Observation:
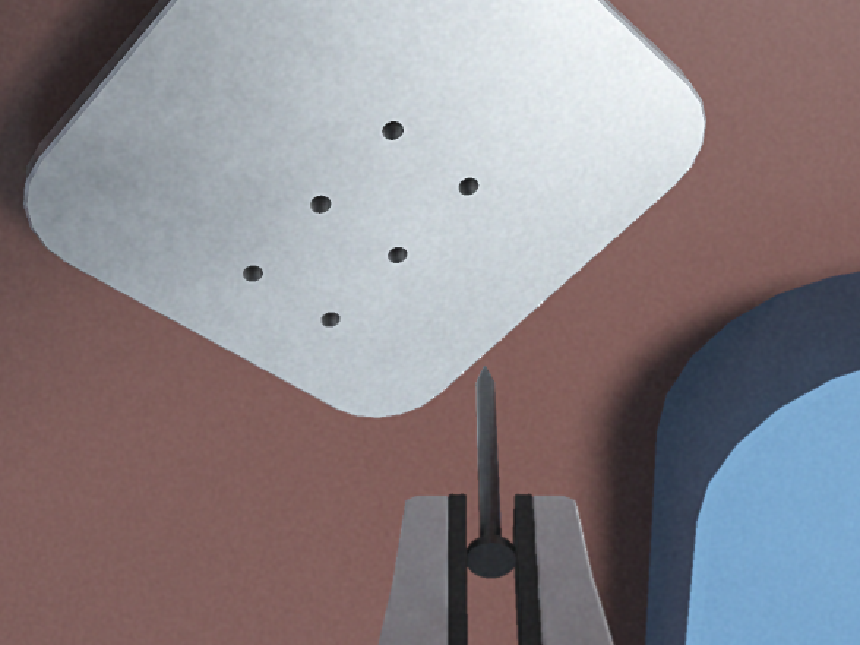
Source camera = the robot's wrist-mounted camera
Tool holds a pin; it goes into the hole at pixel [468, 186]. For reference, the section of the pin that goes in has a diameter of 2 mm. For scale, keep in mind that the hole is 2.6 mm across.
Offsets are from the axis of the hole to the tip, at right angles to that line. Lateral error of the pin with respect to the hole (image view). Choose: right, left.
Left
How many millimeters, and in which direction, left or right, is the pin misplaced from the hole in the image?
5 mm, left
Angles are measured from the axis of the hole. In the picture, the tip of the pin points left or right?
right
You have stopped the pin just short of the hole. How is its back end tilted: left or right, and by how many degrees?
Left, 9.6°
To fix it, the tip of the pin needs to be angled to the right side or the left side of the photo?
It needs to be angled to the left side.
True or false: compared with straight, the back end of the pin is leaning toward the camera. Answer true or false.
true
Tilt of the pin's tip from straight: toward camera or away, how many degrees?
Away, 8.9°
